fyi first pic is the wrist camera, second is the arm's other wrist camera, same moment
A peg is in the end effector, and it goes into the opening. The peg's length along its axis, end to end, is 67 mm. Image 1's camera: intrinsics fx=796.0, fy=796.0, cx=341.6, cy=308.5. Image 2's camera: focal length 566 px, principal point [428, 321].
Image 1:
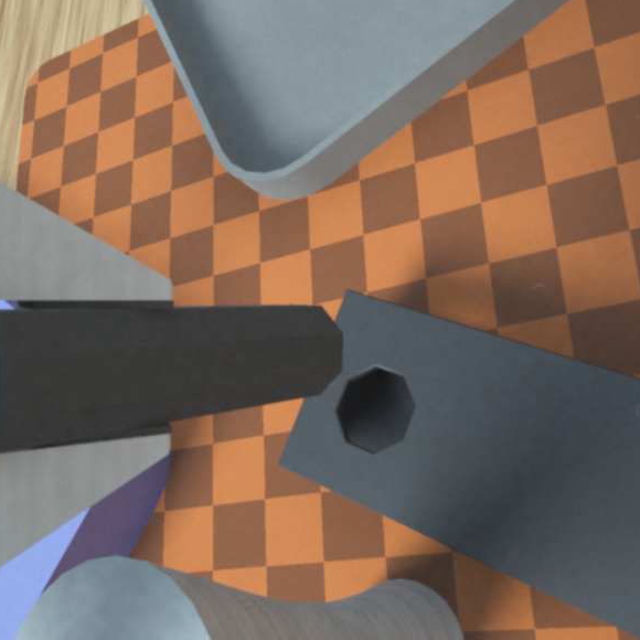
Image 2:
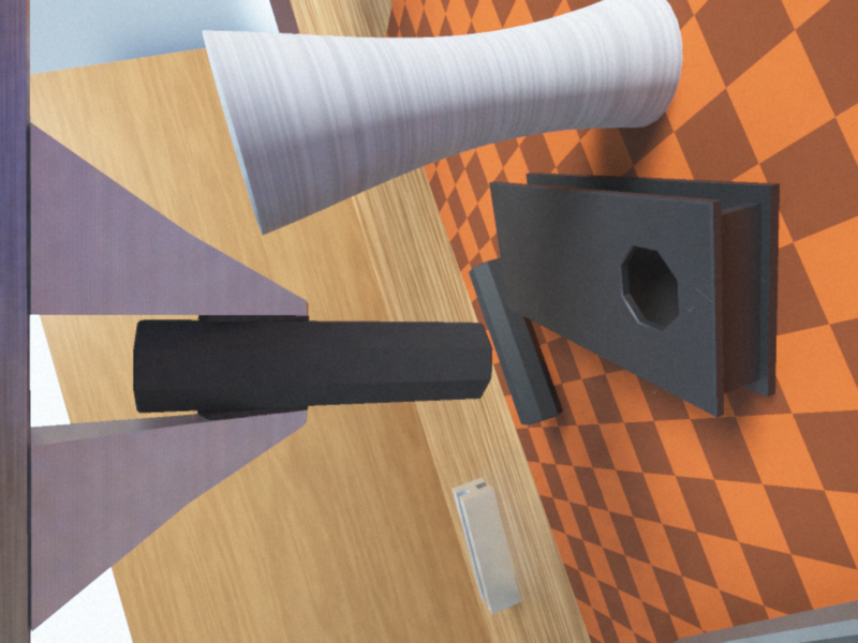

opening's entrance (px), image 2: [647, 288]
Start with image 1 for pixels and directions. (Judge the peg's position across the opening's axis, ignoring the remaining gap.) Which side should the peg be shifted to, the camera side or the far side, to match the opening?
The far side, 4.7 mm.
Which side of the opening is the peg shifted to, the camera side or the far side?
The camera side, 4.7 mm.
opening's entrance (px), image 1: [374, 408]
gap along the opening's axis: 42.0 mm
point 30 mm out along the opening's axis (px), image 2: [532, 325]
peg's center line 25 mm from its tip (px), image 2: [366, 361]
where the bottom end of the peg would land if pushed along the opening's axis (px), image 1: [400, 391]
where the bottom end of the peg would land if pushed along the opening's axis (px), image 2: [634, 307]
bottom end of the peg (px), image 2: [476, 359]
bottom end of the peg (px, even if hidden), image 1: [307, 349]
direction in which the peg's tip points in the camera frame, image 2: [0.94, 0.01, 0.34]
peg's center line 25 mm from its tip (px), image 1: [213, 357]
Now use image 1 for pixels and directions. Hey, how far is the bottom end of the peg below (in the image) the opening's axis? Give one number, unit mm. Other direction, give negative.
-5.9
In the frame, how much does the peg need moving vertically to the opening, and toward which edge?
5.9 mm, toward the bottom edge
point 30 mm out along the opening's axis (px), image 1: [308, 383]
